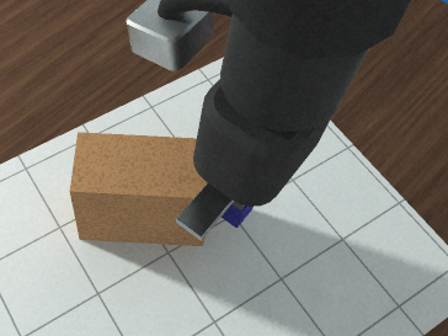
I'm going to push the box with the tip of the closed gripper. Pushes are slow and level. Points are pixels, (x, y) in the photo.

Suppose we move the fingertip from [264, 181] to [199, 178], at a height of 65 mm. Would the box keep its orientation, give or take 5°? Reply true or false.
true
